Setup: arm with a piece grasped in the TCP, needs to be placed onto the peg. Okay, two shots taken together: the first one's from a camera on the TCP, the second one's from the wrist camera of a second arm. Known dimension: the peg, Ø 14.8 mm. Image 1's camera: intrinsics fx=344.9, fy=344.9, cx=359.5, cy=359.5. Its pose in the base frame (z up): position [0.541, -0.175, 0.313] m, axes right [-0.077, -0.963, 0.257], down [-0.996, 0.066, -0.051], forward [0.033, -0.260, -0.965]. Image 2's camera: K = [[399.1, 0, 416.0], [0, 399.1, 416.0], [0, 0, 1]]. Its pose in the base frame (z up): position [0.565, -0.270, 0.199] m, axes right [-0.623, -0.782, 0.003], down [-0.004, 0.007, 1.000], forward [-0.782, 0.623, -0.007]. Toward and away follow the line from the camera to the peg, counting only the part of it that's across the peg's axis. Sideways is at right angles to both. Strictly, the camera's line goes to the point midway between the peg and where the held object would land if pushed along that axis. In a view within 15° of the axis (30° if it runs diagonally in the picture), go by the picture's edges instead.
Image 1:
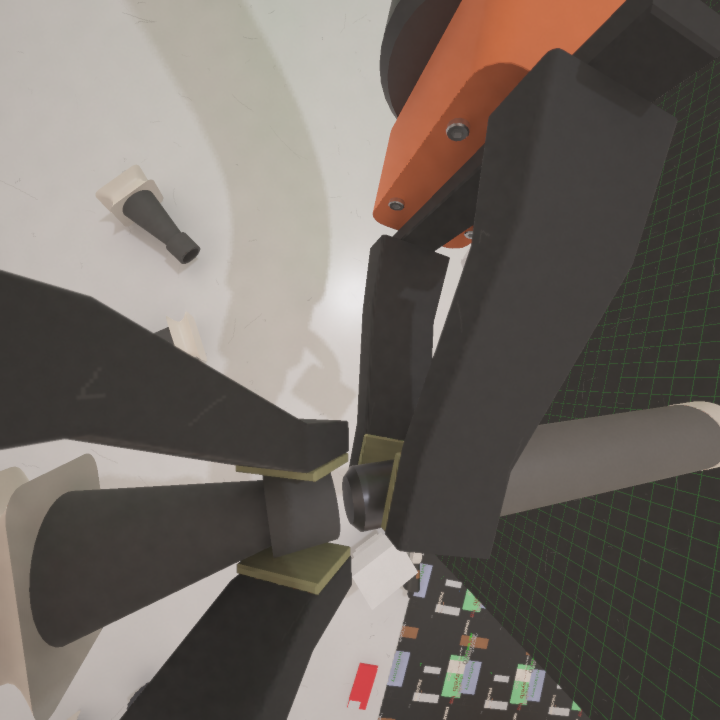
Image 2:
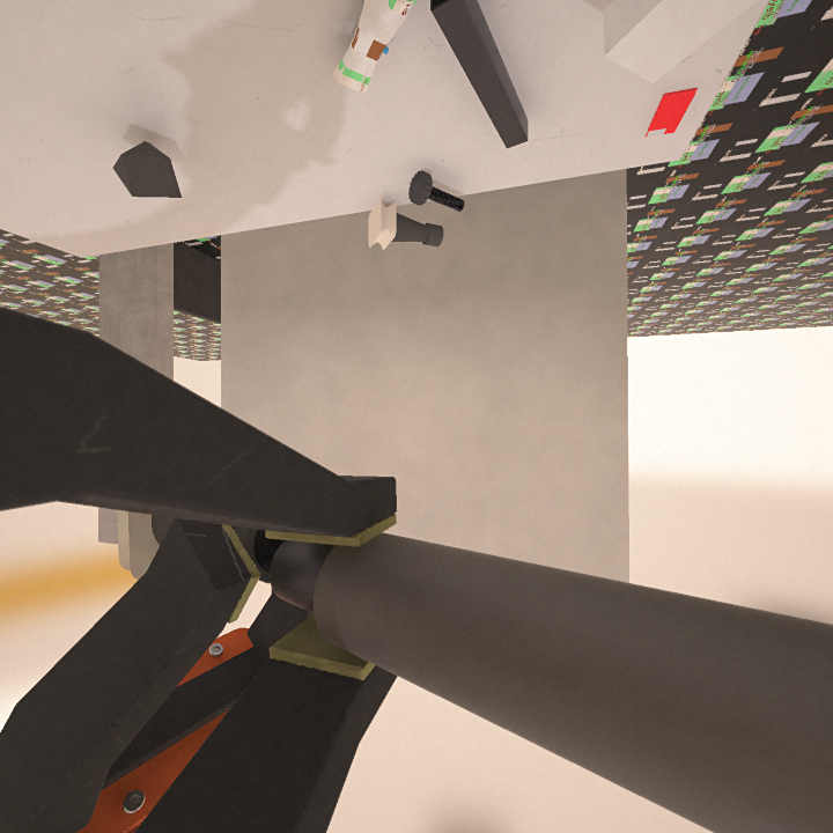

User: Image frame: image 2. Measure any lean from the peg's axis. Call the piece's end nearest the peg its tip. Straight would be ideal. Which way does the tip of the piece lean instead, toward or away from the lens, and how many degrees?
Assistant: Toward the lens, 4°
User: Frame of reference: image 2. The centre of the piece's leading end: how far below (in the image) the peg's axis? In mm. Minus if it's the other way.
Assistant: -4.3
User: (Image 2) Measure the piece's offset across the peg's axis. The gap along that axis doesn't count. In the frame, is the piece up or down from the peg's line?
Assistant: It's up from the line in the frame.
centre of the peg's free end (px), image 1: (347, 499)
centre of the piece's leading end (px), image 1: (329, 495)
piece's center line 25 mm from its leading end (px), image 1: (221, 523)
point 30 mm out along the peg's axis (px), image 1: (210, 525)
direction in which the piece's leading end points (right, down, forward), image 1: [0.94, -0.13, 0.30]
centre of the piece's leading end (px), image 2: (285, 540)
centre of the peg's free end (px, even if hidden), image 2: (294, 564)
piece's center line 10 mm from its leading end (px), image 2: (265, 533)
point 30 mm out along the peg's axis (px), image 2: (229, 542)
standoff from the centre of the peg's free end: 3.4 mm
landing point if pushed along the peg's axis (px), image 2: (294, 542)
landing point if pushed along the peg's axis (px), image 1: (342, 493)
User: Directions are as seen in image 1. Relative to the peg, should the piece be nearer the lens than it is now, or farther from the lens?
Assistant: Nearer
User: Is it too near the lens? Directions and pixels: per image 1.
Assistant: No
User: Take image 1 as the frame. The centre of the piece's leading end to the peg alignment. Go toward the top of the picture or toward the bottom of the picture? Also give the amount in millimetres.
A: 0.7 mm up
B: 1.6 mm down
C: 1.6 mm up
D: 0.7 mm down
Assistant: B
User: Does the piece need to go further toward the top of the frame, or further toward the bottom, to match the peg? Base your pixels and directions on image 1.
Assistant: Further toward the bottom
